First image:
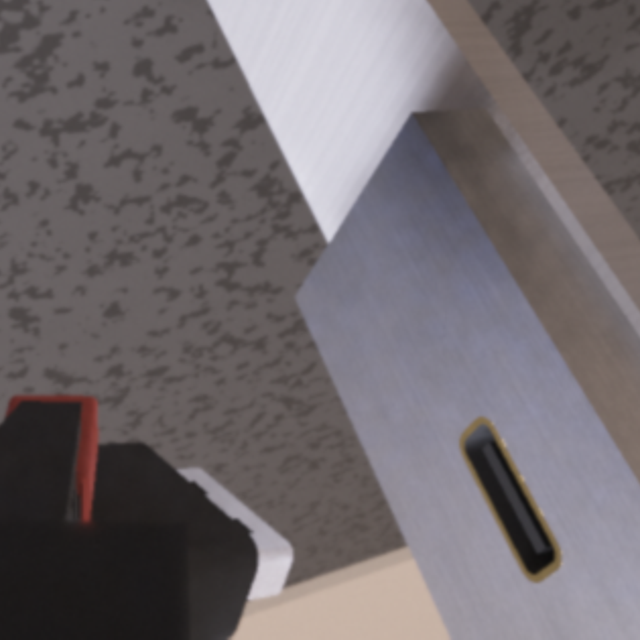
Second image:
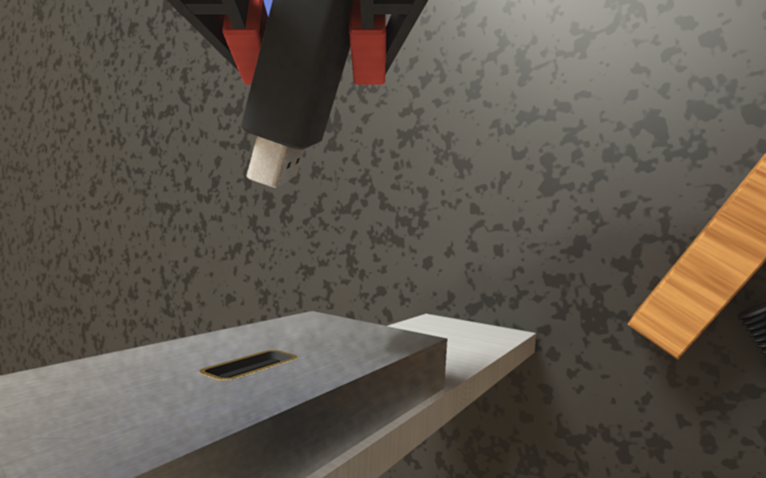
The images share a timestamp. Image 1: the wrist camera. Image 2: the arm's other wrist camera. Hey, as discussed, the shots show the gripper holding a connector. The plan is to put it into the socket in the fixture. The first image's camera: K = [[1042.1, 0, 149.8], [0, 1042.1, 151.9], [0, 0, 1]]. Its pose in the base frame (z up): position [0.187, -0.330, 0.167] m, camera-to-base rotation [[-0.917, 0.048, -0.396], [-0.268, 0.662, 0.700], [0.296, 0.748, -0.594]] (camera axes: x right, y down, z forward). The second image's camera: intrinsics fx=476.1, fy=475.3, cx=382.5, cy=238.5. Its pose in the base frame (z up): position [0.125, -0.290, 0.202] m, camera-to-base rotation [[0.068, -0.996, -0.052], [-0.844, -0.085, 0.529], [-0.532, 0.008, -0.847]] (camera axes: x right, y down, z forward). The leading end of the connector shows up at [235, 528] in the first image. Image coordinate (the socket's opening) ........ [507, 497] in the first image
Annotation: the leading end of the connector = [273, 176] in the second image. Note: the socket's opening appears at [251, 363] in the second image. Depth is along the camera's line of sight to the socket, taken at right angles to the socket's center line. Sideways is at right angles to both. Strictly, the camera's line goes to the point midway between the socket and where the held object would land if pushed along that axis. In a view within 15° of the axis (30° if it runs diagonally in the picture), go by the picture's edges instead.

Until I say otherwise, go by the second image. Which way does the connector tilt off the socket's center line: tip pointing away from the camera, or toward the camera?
Away
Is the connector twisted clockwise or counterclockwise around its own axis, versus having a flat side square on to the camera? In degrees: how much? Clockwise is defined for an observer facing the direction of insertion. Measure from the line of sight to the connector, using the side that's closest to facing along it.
12 degrees clockwise
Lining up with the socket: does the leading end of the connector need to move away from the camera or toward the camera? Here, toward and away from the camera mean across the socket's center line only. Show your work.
The second image: tip at [273, 176], socket at [251, 363]
The first image: tip at [235, 528], socket at [507, 497]
Let g be the gap along the axis, d the offset away from the second image's camera, and s the offset to the right in the second image
s ≈ 2.6 mm
In the second image it looks 37.2 mm out along the axis: 0.95 g + 0.3 d = 37.2
In the first image it looks -3.5 mm across the axis (down is positive): -0.46 d - 0.89 s = -3.5
Solving: g = 38.3 mm, d = 2.6 mm
=> Toward
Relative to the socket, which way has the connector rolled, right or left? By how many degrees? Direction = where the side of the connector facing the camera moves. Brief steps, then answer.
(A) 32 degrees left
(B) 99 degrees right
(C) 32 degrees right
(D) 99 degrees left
Across its tip, its midline runs from [258, 171] to [288, 181]
Matched to the socket, that would run from [263, 171] to [283, 182]
So it's rolled about 32° right
=> C
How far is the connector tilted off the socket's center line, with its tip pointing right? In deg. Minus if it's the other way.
-12
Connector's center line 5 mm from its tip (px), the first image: [205, 531]
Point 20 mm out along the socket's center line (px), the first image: [378, 527]
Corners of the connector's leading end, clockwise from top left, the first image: [196, 463], [297, 548], [279, 599], [181, 509]
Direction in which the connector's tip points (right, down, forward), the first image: [0.76, 0.15, 0.64]
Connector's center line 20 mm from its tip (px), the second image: [300, 79]
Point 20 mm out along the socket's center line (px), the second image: [256, 265]
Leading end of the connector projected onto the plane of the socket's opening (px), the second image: [264, 359]
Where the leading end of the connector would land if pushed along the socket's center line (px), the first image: [493, 471]
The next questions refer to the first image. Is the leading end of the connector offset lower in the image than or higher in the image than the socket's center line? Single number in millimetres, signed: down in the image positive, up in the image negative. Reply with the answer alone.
-3.5
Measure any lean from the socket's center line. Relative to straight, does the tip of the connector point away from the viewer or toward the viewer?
away
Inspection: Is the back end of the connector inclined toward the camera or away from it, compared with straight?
The back end is inclined 21° toward the camera.
